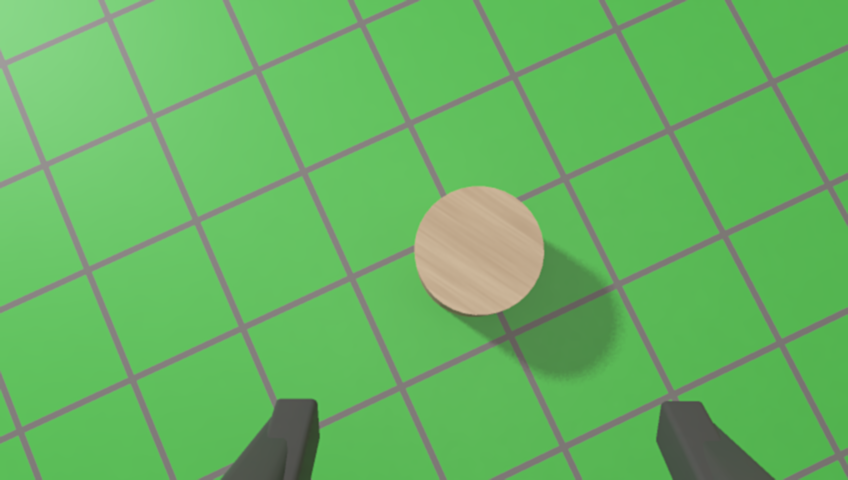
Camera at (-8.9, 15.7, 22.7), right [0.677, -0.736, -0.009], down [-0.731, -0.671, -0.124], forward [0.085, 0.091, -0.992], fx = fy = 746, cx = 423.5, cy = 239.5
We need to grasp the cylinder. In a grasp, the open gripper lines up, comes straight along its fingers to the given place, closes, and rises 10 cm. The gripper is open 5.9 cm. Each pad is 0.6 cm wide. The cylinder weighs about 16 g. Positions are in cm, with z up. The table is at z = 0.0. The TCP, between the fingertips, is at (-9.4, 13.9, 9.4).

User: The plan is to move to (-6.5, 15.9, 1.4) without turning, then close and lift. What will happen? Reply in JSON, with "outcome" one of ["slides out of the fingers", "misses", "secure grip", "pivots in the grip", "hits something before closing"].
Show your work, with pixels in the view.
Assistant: Open fingertips: (378, 263) and (584, 264)
Their height above the table: 1.4 cm
Way in: clear.
The fingers overlap it by 1.9 cm from their tips.
Width at the pads: 3.3 cm
Once gripped, the pads press on it head-on.
Weight: about 16 g
Center of mass: (475, 255)
The pads can hold that.
Answer: {"outcome": "secure grip"}
